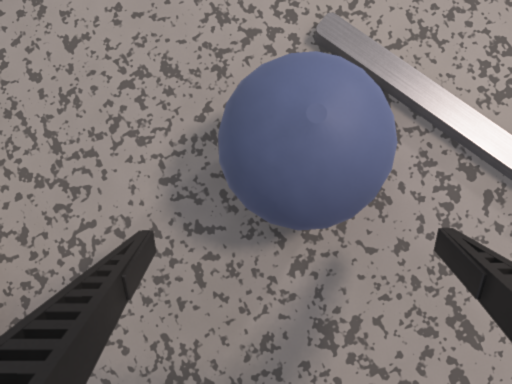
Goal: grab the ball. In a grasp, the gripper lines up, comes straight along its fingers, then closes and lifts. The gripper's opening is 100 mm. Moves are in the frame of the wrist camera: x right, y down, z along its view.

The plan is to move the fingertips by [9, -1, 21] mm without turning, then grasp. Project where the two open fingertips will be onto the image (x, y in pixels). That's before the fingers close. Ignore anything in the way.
[191, 230] and [430, 228]

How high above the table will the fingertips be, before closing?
21 mm

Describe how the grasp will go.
A finger catches its edge, and pushes it aside.
